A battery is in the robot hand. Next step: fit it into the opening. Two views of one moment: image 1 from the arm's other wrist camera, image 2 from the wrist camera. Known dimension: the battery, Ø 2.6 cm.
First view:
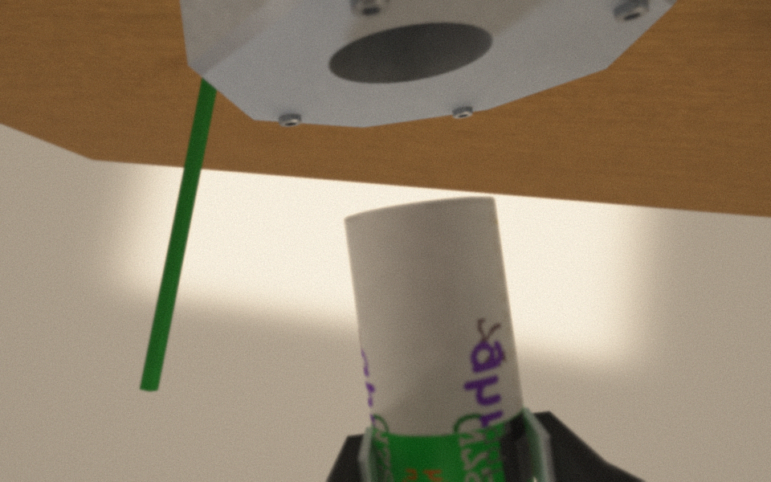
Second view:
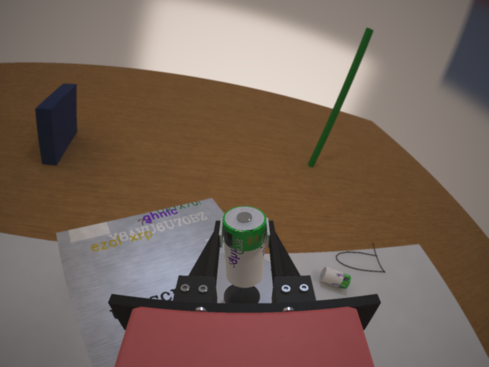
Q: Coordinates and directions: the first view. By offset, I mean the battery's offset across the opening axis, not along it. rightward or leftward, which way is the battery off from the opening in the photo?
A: leftward
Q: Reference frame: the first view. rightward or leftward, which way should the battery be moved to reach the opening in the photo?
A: rightward
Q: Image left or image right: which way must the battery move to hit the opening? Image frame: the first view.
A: Image right
